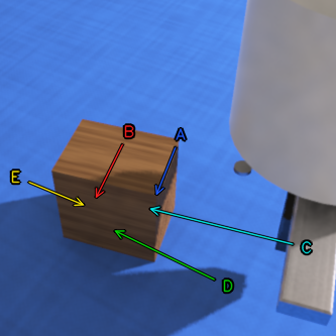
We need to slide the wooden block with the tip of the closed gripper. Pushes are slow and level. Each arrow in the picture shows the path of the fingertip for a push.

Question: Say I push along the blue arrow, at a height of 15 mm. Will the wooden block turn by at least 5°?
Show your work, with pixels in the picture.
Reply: The push goes from (175, 147) to (156, 194).
In the picture, it goes mostly down.
The center of mass is at (118, 190). Projected to the push's height, it's at (118, 198).
The push's line passes right of the center of mass.
Pushing down, right of the center of mass, turns it clockwise.
Answer: Yes.
